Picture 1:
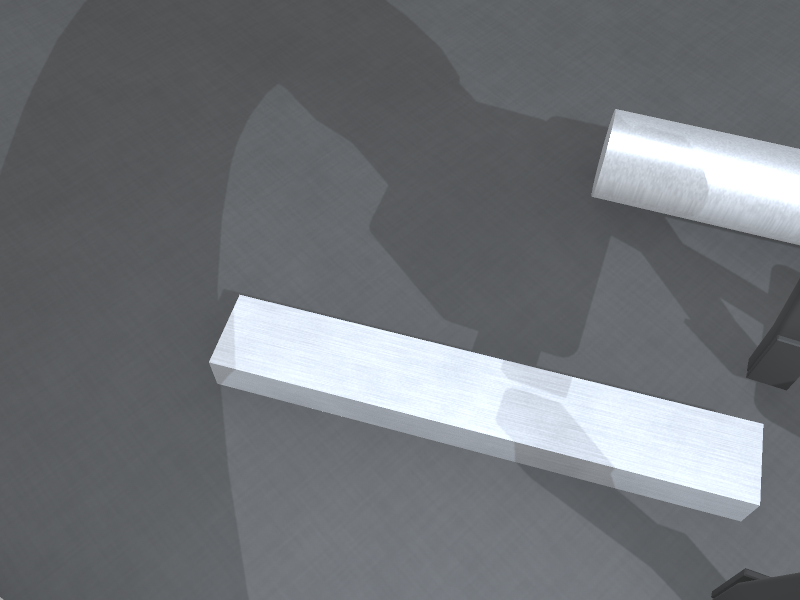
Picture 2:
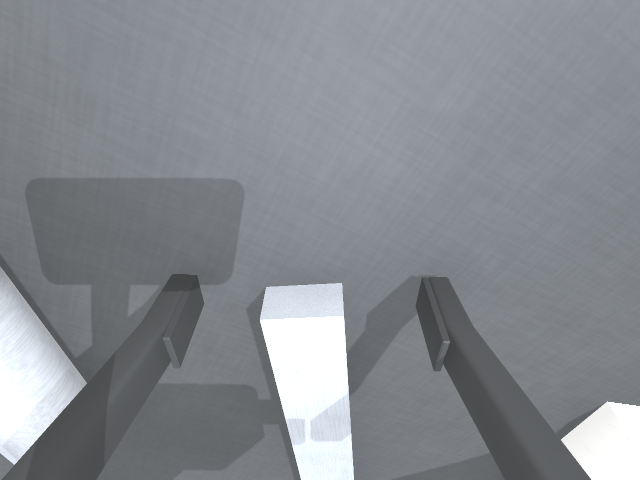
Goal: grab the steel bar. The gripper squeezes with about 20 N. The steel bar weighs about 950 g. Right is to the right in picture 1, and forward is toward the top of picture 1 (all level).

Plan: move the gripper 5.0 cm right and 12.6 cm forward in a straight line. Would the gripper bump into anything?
Yes
